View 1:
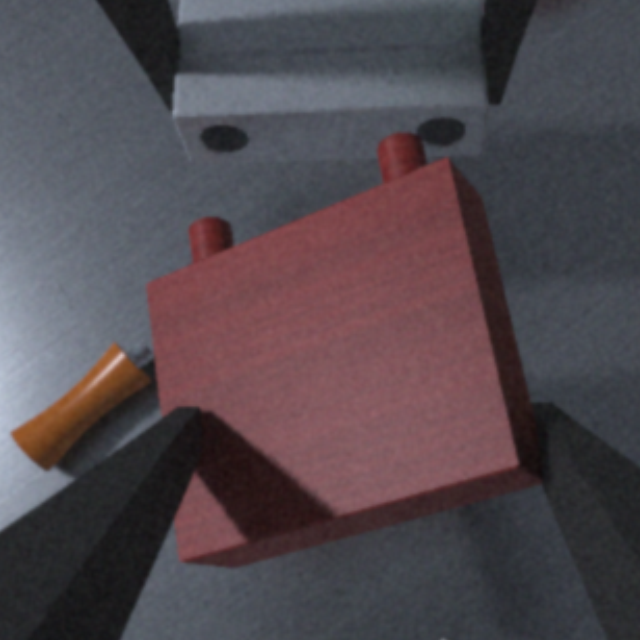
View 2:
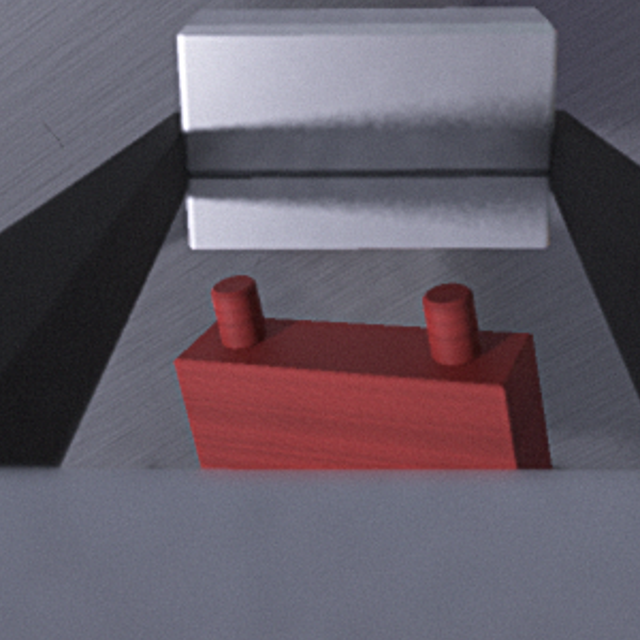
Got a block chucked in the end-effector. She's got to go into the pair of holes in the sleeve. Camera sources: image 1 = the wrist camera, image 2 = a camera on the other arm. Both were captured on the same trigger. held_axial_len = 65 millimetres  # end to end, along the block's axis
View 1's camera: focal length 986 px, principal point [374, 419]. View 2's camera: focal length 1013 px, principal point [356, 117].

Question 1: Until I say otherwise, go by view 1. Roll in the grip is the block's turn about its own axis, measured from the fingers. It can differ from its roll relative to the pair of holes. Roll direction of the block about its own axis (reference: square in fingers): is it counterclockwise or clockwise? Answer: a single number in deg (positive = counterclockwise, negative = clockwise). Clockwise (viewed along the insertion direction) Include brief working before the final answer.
Across its leading end, its midline runs from [192, 233] to [419, 134]
Square in the fingers, that would run from [169, 207] to [429, 165]
So it's rolled about 26° counterclockwise
Answer: 26

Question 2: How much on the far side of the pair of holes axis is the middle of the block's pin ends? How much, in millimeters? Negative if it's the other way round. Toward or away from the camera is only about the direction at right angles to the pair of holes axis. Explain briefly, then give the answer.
View 1: leading end at [300, 186], pair of holes at [332, 136]
View 2: leading end at [334, 288], pair of holes at [369, 230]
Let g be the gap along the axis, d the offset away from view 1's camera, and s the offset to the right in view 1
s ≈ -6.0 mm
In view 1 it looks 9.1 mm out along the axis: 0.83 g + 0.55 d + 0.01 s = 9.1
In view 2 it looks 9.8 mm out along the axis: 0.93 g - 0.38 d - 0.03 s = 9.8
Solving: g = 10.6 mm, d = 0.6 mm
Answer: 0.6

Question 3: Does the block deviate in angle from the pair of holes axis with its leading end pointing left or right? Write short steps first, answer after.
Leading end at [300, 186]
50 mm back along its center line: [345, 439]
If it were straight, that would be at [296, 443]
The difference has a component of 48.1 px right
At about 5.81 px/mm, that's 48.1 / 5.81 = 8.3 mm
Its rear end leans asin(8.3 / 50) = 10° that way, so its leading end points left
Answer: Left

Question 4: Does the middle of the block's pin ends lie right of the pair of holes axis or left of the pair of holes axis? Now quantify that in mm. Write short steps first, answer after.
Leading end at [300, 186], pair of holes at [332, 136]
Gap along the axis ≈ 10.6 mm
Pushed straight in, it lands at [300, 137]
Its miss has a component of 31.8 px left
Scale that way ≈ 5.26 px/mm
Offset = 31.8 / 5.26 = 6.0 mm
Answer: Left, 6.0 mm

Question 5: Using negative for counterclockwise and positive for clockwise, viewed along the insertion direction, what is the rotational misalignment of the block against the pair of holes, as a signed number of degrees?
-24°
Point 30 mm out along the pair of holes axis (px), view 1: [332, 280]
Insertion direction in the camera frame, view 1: [-0.01, -0.95, 0.30]
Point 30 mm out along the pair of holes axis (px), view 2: [370, 389]
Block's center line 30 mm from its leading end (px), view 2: [364, 438]
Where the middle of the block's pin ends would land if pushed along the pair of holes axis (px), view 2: [332, 230]

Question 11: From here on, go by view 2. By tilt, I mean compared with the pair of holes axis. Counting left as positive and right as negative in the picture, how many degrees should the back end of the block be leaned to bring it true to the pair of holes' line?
10°

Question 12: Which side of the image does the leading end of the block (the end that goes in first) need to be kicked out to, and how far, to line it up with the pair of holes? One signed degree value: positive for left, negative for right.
-10°
